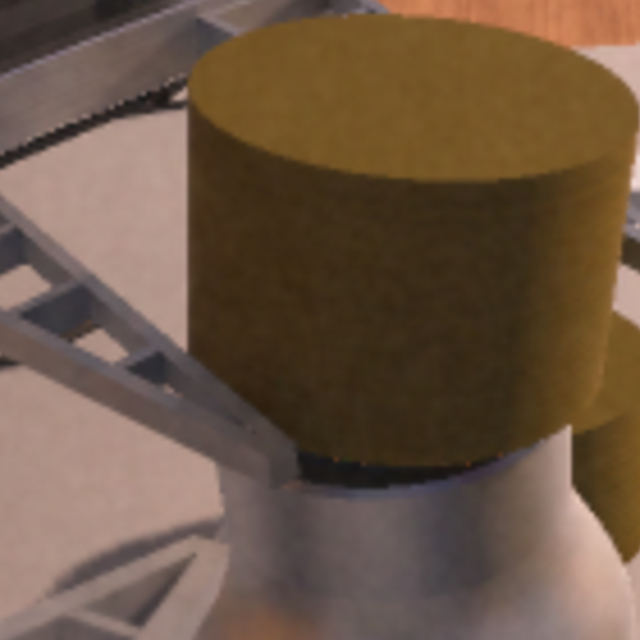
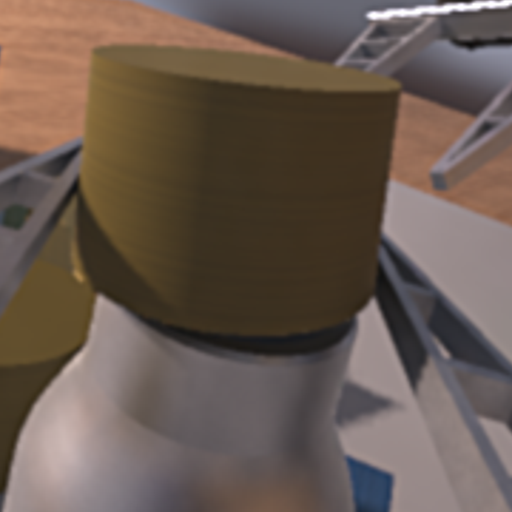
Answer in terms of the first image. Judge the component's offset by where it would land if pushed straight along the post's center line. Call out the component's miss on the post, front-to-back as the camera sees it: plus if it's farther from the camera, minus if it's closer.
+2.3 mm
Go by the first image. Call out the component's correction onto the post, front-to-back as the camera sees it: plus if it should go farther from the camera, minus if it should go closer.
-2.3 mm
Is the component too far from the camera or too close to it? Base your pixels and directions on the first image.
Too far from the camera, by 2.3 mm.
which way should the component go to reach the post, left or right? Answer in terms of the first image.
left
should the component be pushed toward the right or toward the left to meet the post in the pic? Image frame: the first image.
toward the left
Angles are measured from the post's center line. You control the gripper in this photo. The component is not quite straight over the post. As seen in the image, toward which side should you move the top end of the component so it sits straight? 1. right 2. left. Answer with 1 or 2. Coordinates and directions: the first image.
2
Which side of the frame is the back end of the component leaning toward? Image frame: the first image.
Right
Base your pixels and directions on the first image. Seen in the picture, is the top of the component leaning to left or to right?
right
